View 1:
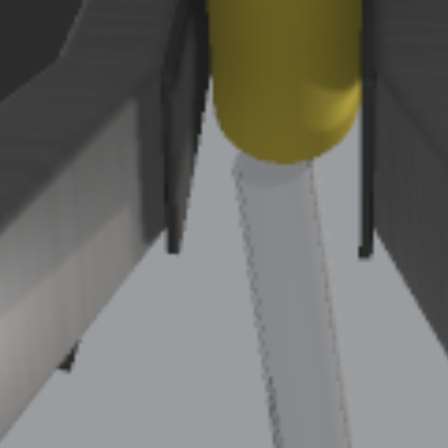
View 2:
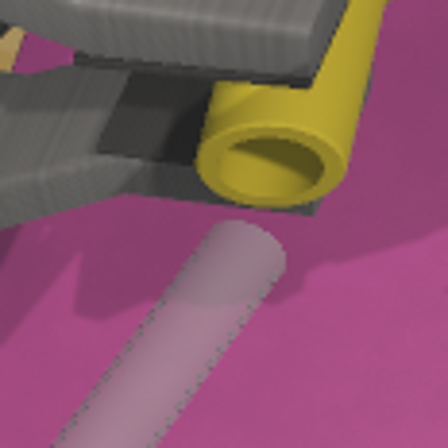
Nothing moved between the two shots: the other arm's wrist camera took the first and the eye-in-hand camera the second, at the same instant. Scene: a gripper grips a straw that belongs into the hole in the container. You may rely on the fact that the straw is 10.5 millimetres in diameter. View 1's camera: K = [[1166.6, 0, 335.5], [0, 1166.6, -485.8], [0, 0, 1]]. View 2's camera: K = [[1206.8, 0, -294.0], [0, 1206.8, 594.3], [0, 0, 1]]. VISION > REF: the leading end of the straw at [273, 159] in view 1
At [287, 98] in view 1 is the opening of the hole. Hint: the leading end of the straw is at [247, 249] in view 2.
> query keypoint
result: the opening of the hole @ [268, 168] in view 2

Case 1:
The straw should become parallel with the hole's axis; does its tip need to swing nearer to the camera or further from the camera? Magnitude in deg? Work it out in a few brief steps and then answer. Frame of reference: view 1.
Tip at [273, 159]
30 mm back along its center line: [303, 370]
If it were straight, that would be at [277, 304]
The difference has a component of 76.6 px nearer to the camera
At about 7.86 px/mm, that's 76.6 / 7.86 = 9.7 mm
Its back end leans asin(9.7 / 30) = 19° that way, so its tip points further from the camera
=> nearer, 19°
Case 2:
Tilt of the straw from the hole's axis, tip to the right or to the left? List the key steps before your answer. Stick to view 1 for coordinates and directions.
Tip at [273, 159]
30 mm back along its center line: [303, 370]
If it were straight, that would be at [277, 304]
The difference has a component of 24.4 px to the right
At about 7.42 px/mm, that's 24.4 / 7.42 = 3.3 mm
Its back end leans asin(3.3 / 30) = 6° that way, so its tip points to the left
=> left
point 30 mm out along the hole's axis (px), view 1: [289, 251]
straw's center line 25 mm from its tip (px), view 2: [139, 396]
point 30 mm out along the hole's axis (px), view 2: [217, 377]
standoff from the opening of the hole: 10.8 mm
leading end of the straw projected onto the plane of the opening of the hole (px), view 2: [265, 176]
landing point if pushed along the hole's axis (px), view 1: [272, 101]
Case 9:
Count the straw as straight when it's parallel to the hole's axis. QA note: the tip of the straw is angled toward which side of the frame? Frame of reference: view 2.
Right
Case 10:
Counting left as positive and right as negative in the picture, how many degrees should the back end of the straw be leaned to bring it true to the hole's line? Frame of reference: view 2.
-19°
